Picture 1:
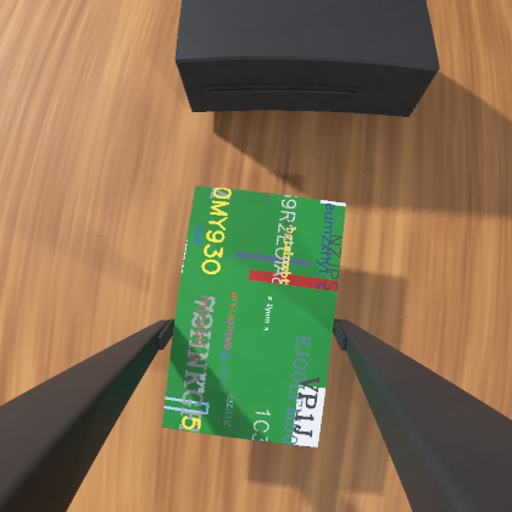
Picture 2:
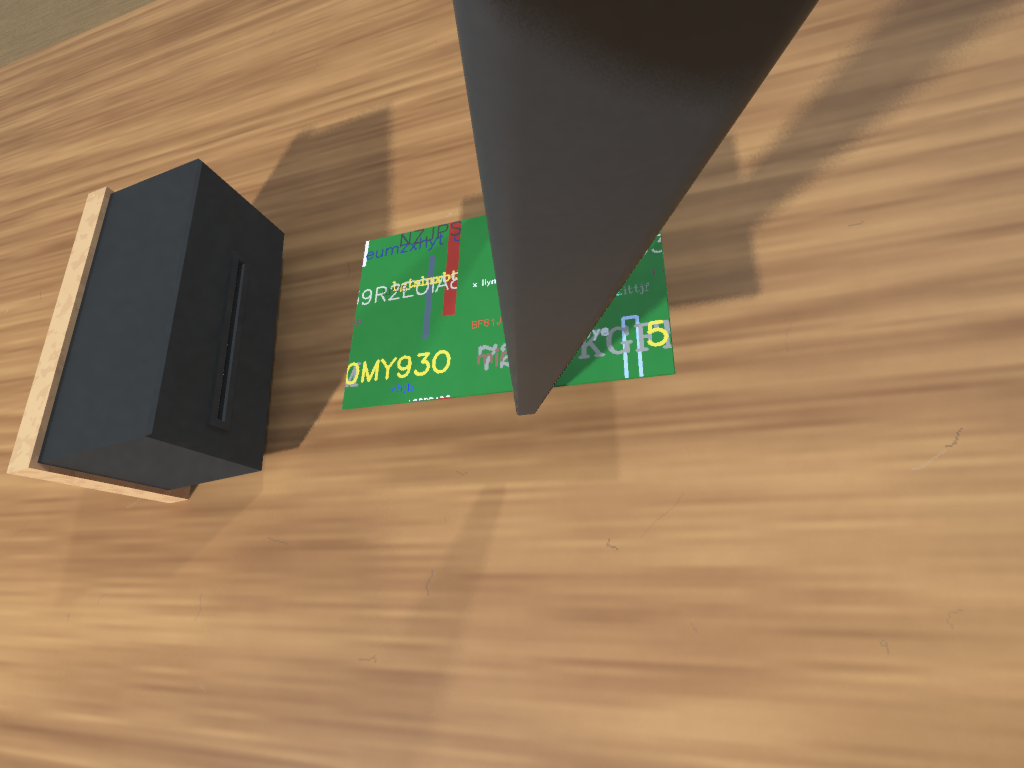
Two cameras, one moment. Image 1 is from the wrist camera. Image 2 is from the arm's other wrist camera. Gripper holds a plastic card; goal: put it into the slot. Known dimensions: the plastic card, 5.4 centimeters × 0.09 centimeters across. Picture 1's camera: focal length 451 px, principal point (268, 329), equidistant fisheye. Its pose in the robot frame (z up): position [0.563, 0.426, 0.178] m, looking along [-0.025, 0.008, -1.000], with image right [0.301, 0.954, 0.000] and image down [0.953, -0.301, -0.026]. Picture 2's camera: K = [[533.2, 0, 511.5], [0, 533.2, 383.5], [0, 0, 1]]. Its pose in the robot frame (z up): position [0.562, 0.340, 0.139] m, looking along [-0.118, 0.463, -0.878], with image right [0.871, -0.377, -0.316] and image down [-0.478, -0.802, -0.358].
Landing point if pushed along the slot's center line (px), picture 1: (270, 93)
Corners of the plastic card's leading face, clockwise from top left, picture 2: (365, 245), (366, 246), (344, 405), (341, 403)
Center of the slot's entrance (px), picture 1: (283, 90)
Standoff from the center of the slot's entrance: 41.7 mm
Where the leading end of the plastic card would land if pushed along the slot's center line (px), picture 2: (237, 353)

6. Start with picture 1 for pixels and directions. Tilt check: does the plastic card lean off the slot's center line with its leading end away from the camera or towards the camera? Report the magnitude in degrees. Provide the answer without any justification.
Away, 1.1 degrees
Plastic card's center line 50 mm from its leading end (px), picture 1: (252, 333)
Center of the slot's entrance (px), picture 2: (232, 335)
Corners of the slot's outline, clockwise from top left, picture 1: (212, 90), (353, 91), (353, 93), (212, 92)

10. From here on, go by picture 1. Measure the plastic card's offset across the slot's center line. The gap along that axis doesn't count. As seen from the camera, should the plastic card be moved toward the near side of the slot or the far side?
near
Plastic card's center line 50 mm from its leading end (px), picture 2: (520, 292)
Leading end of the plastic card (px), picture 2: (355, 320)

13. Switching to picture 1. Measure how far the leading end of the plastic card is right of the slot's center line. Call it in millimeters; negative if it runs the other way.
-5.0

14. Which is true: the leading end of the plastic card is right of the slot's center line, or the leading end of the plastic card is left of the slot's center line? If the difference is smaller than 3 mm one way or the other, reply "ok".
Left
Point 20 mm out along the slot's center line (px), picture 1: (284, 135)

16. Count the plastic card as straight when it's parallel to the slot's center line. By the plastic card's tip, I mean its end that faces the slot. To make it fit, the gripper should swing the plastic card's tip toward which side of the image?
Left

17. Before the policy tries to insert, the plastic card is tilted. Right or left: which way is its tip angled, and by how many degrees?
Right, 7.1 degrees
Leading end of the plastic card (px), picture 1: (270, 193)

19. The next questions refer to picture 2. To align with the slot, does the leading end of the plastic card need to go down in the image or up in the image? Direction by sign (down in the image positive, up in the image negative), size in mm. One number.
-5.6
